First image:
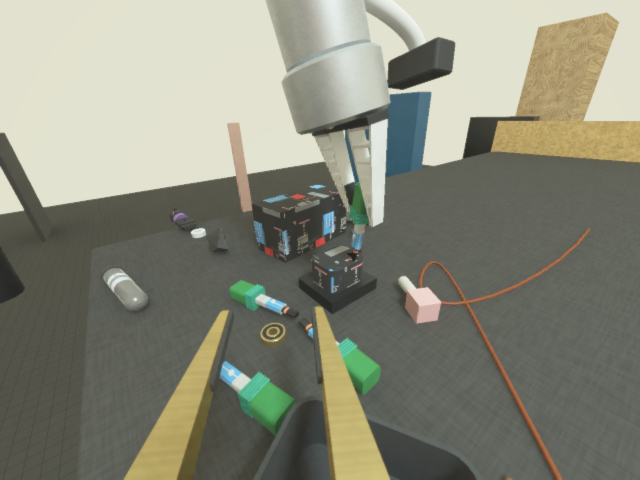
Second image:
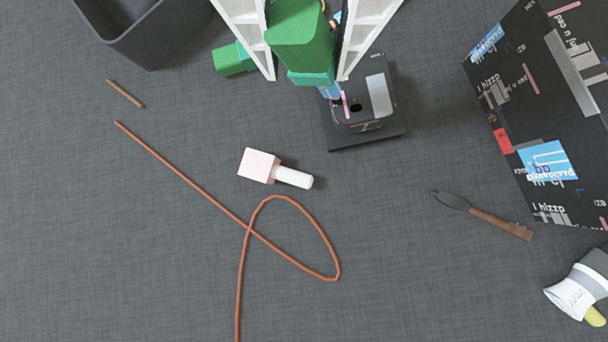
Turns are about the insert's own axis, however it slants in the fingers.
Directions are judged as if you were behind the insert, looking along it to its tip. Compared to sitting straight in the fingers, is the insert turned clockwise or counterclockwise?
Clockwise
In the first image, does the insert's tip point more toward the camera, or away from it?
Away
